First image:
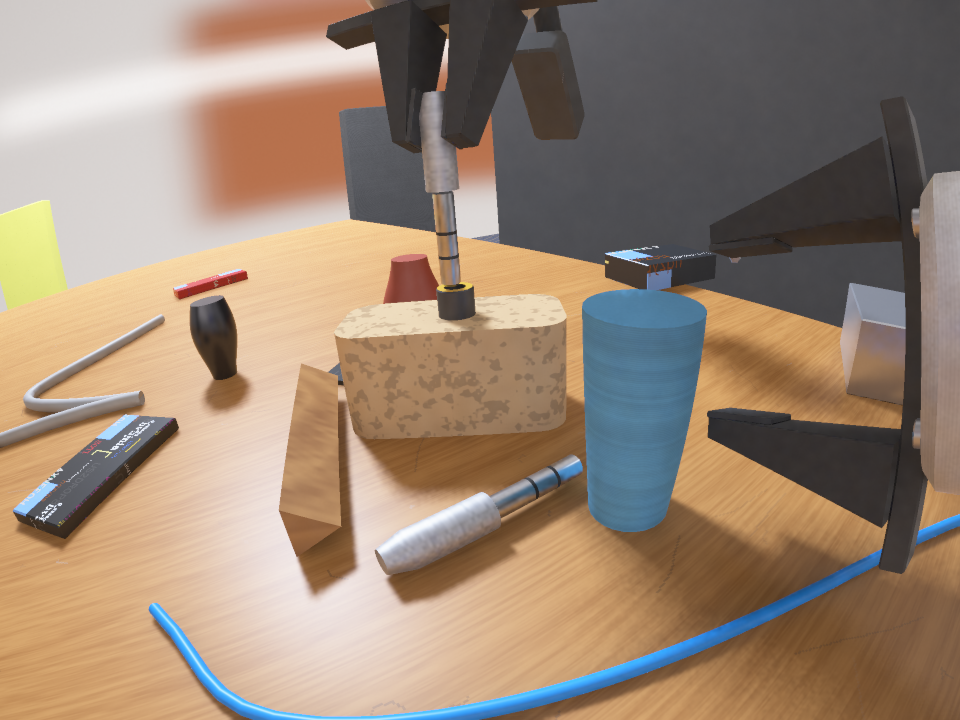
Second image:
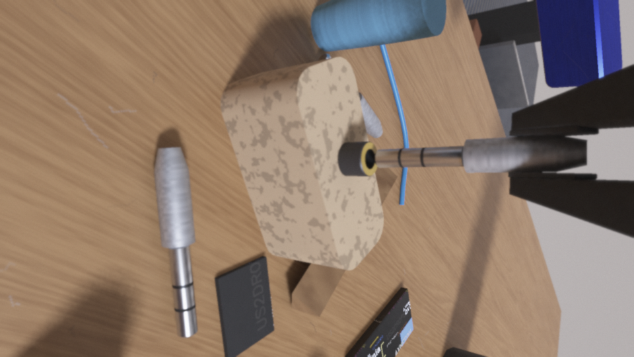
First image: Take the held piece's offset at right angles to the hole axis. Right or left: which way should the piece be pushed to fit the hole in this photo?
It should be pushed to the right.
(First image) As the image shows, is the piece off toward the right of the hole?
No
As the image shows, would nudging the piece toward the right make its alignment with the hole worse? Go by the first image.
No
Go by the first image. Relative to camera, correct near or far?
Far
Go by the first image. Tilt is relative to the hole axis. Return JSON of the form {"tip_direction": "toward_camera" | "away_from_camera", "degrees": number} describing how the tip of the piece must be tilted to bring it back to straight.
{"tip_direction": "toward_camera", "degrees": 3}
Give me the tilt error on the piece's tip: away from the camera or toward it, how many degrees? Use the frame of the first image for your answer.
Away from the camera, 3°
